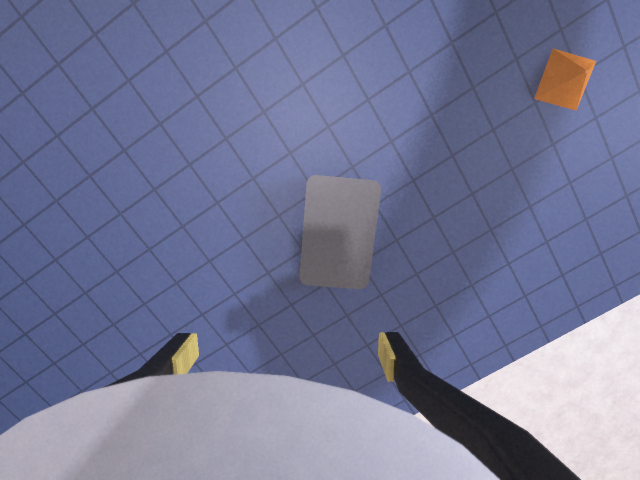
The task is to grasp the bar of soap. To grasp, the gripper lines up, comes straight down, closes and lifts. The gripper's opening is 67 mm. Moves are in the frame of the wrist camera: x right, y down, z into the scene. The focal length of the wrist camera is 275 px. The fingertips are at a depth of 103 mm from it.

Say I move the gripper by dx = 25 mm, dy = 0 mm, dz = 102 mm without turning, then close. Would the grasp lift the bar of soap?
No.
